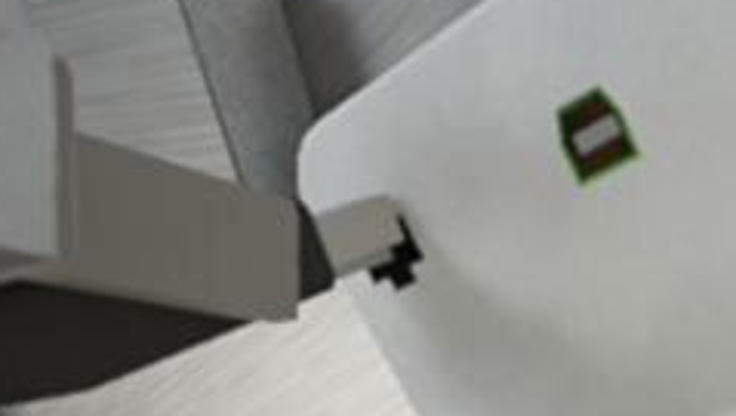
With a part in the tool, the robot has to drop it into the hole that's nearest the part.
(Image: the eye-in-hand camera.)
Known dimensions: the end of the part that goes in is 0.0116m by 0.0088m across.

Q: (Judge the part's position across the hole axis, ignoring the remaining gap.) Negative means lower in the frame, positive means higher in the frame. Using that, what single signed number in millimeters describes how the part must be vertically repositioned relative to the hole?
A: -4.5 mm
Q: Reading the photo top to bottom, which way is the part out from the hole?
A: Toward the top
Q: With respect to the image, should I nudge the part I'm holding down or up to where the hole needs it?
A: down
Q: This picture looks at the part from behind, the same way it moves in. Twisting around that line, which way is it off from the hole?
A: Clockwise.
